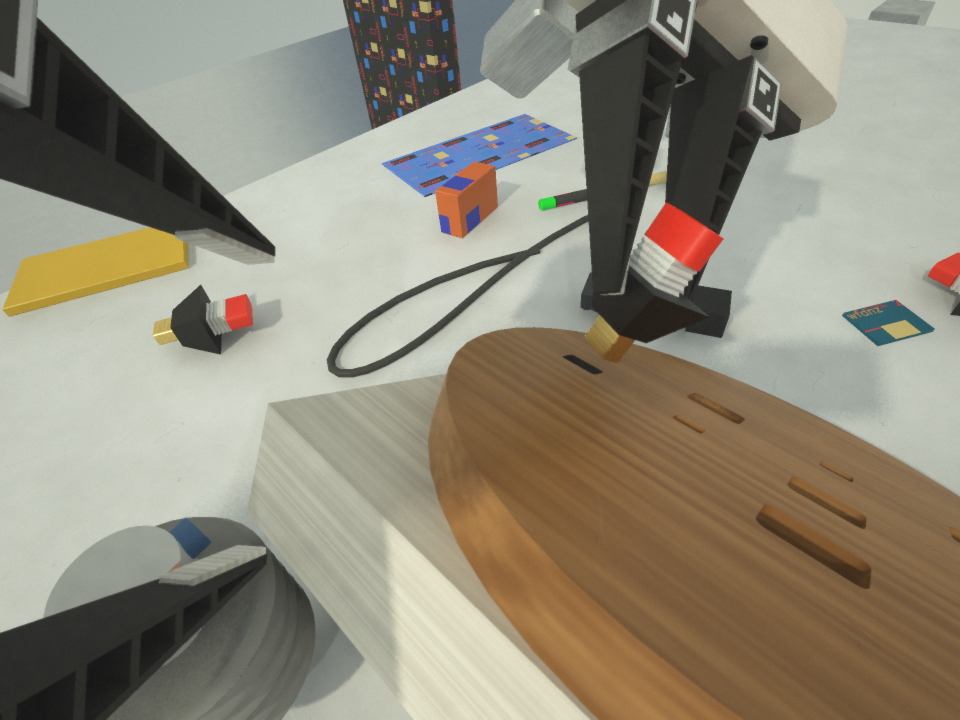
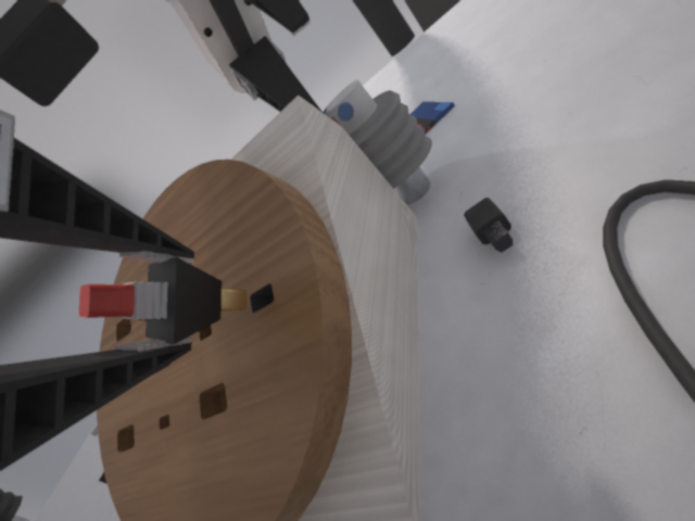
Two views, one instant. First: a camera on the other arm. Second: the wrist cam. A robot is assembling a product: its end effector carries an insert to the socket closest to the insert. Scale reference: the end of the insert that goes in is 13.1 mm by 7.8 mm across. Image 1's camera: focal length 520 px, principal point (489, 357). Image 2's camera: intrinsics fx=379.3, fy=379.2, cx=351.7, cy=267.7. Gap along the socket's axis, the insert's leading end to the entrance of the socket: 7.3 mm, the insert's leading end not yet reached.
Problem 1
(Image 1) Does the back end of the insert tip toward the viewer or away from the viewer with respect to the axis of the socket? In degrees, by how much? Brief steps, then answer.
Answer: If it were straight, the insert would be seen about 75° from end-on
It's seen about 72° from end-on
Its back end leans 75 - 72 = 3° toward the viewer, so its tip points away from the viewer
Final answer: Toward, 3°
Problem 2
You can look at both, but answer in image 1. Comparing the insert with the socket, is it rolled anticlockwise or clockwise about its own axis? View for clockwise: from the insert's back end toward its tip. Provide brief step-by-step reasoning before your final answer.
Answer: Across its tip, its midline runs from (591, 338) to (610, 361)
Matched to the socket, that would run from (586, 338) to (615, 362)
So it's rolled about 23° clockwise
Final answer: Clockwise
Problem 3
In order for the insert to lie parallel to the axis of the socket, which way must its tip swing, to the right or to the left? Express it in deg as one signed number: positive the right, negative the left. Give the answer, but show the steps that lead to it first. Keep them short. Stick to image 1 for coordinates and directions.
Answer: Tip at (600, 349)
30 mm back along its center line: (656, 272)
If it were straight, that would be at (638, 262)
The difference has a component of 20.4 px to the right
At about 3.37 px/mm, that's 20.4 / 3.37 = 6.1 mm
Its back end leans asin(6.1 / 30) = 12° that way, so its tip points to the left
Final answer: +12
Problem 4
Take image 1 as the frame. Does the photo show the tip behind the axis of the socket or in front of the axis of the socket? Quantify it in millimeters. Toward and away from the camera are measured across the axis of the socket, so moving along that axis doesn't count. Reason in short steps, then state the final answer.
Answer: Image 1: tip at (600, 349), socket at (582, 364)
Image 2: tip at (239, 300), socket at (261, 298)
Let g be the gap along the axis, d the offset away from image 1's camera, and s the offset to the right in image 1
s ≈ 3.6 mm
In image 1 it looks 6.5 mm out along the axis: 0.96 g + 0.29 d = 6.5
In image 2 it looks 7.9 mm out along the axis: 0.78 g - 0.48 d + 0.41 s = 7.9
Solving: g = 7.3 mm, d = -1.6 mm
Final answer: In front, 1.6 mm
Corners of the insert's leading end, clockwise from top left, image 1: (583, 336), (598, 341), (618, 363), (602, 359)
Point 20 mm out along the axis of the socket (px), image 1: (605, 309)
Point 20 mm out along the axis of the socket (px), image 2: (215, 292)
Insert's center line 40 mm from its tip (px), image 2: (115, 300)
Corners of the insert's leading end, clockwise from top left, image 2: (232, 290), (247, 289), (246, 310), (232, 309)
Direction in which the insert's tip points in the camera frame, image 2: [0.74, 0.05, 0.67]
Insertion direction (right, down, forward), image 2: [0.61, 0.16, 0.78]
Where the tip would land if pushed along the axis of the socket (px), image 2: (255, 301)
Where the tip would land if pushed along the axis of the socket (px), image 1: (592, 369)
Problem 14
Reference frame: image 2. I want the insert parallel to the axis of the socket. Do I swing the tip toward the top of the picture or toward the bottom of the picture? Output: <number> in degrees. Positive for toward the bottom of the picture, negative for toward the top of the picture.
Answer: +7
